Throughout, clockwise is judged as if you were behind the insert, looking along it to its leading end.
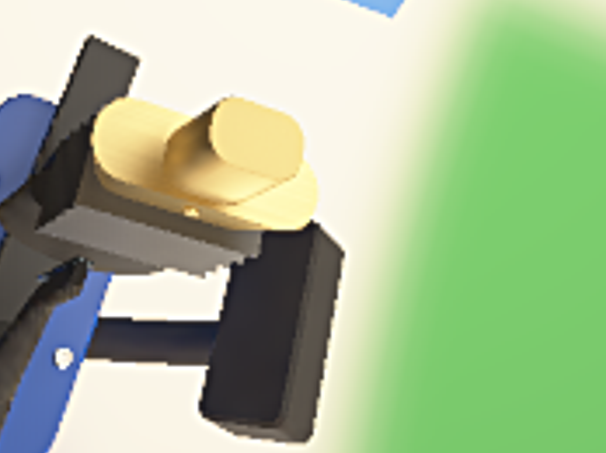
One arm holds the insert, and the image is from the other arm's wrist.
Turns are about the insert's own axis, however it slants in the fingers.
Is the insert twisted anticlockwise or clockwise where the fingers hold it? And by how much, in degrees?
6° clockwise

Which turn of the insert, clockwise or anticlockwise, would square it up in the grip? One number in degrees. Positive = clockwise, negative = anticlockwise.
-6
